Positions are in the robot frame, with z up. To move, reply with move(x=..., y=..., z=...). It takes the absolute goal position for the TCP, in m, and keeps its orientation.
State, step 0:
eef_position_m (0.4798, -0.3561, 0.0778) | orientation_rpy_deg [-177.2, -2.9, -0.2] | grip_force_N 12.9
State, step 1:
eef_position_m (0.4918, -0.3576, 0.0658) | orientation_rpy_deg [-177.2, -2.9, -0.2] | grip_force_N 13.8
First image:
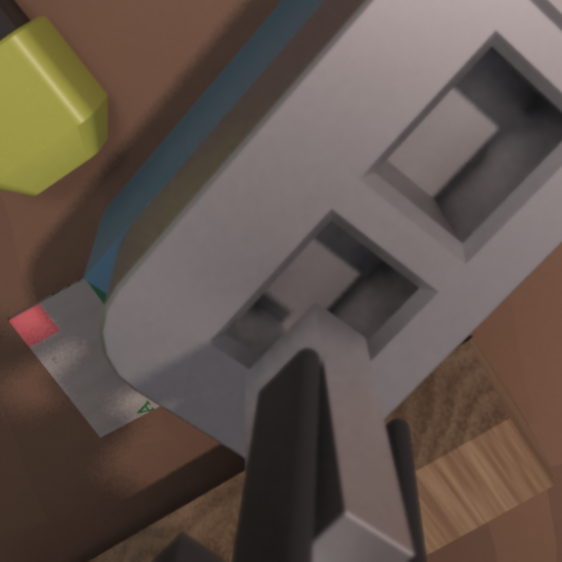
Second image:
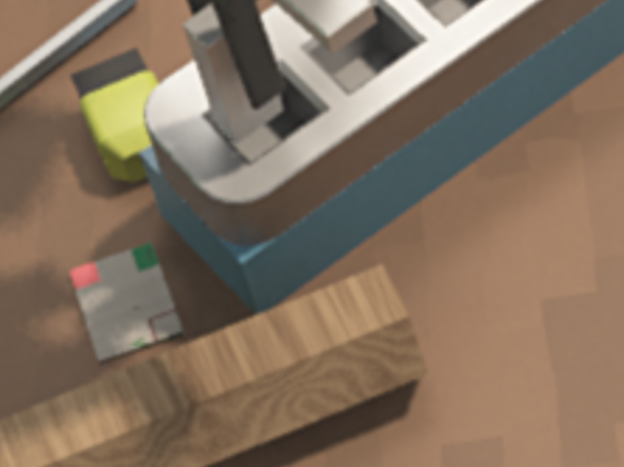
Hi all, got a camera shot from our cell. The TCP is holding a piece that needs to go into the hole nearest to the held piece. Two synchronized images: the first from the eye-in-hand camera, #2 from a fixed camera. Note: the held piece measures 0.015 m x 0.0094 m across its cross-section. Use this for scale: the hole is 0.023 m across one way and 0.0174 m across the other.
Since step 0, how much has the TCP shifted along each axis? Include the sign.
(0.0120, -0.0015, -0.0120)
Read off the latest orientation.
[-177.2, -2.9, -0.2]
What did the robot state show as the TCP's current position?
(0.4918, -0.3576, 0.0658)
